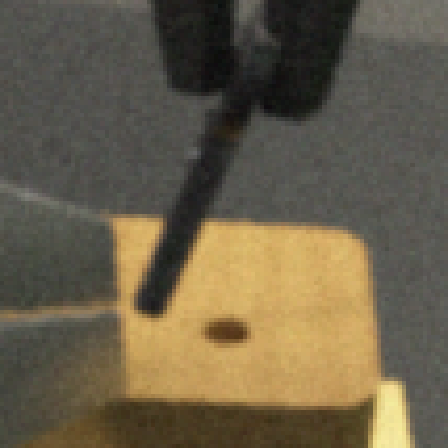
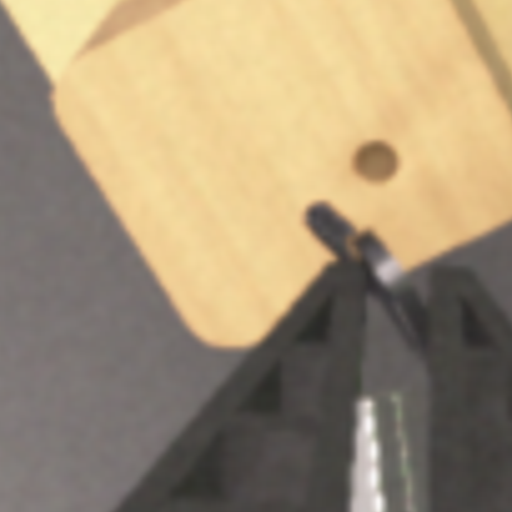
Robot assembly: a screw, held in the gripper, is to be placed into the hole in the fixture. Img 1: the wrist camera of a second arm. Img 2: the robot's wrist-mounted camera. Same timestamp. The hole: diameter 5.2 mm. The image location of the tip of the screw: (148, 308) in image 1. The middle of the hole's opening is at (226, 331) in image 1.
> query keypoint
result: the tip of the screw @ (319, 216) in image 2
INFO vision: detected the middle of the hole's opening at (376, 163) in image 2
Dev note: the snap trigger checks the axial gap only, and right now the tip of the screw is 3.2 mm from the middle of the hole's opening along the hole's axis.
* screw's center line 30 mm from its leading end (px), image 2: (403, 303)
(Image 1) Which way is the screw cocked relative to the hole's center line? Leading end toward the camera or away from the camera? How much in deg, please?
away, 7°
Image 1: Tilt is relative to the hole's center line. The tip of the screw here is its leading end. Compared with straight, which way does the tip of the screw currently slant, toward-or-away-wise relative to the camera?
Away from the camera
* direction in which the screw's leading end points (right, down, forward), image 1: [-0.39, 0.76, 0.52]
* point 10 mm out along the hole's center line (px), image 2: (373, 195)
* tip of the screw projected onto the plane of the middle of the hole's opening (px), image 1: (148, 334)
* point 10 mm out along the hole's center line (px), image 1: (229, 247)
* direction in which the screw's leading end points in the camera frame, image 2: [-0.29, -0.26, 0.92]
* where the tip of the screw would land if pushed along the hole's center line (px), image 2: (320, 205)
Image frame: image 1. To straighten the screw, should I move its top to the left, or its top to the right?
Top to the left
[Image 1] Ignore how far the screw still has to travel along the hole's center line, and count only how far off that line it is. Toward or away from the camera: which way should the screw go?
Away from the camera
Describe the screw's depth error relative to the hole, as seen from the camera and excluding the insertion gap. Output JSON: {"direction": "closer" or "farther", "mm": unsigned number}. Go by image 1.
{"direction": "closer", "mm": 0.9}
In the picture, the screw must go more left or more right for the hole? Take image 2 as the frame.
More right
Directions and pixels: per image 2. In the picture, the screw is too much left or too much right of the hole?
Too much left
